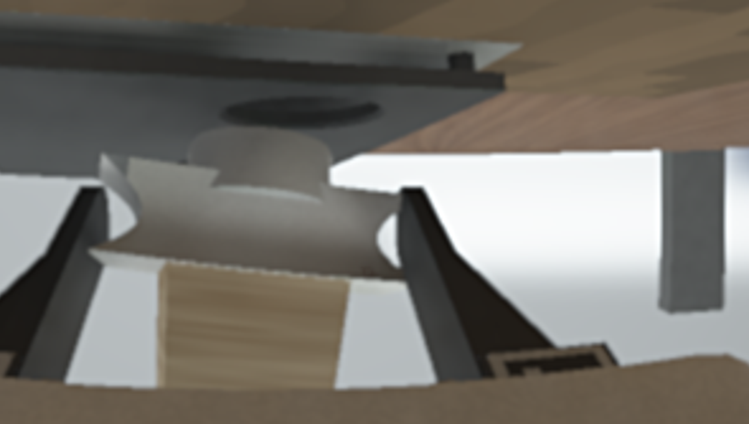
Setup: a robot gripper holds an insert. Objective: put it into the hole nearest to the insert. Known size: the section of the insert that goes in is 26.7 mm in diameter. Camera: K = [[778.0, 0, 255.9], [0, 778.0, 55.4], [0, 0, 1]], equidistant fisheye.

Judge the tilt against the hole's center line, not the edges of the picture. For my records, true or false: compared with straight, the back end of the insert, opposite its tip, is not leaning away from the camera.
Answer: True
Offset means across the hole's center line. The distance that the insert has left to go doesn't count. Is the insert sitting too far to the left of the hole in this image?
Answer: Yes
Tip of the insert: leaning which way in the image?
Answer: Right
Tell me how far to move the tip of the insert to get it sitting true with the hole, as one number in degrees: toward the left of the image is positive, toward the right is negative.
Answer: 4°
